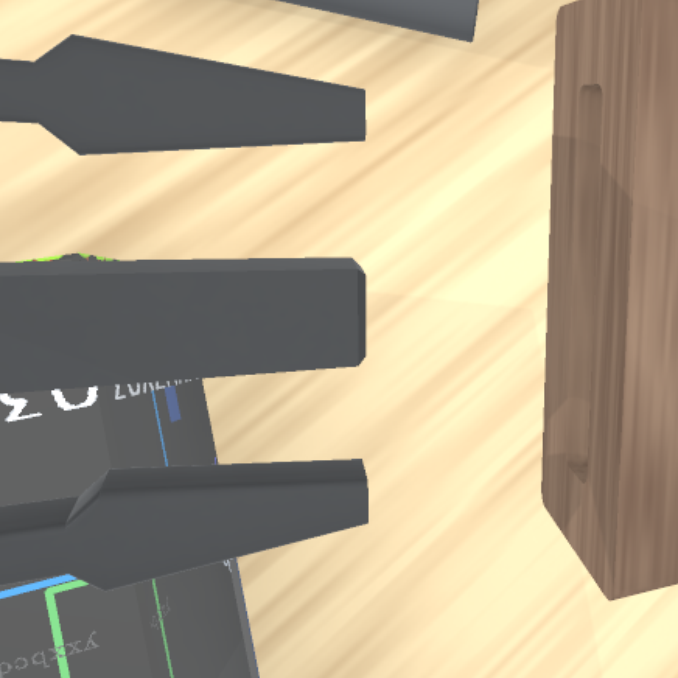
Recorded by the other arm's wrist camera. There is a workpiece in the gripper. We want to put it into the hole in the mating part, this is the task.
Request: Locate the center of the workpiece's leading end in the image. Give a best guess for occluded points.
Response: (363, 309)
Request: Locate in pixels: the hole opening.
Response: (582, 287)
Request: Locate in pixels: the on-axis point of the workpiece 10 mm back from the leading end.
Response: (170, 318)
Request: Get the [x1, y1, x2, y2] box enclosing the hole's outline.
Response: [565, 83, 603, 488]
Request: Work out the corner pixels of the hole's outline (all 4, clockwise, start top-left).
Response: (579, 85), (603, 83), (586, 488), (565, 462)
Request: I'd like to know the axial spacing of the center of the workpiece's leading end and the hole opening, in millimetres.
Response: 16 mm
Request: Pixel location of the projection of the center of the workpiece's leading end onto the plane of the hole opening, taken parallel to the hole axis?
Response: (603, 299)
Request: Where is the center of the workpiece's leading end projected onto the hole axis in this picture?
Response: (357, 295)
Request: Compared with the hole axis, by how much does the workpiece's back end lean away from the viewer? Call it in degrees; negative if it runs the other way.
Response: 0.0
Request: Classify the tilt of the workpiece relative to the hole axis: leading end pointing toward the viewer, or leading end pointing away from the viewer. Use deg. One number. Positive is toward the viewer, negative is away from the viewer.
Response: 0.0
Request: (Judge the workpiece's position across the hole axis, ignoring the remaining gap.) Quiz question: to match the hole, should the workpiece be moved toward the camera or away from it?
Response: Away from it
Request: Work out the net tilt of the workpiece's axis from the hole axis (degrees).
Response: 0.0°
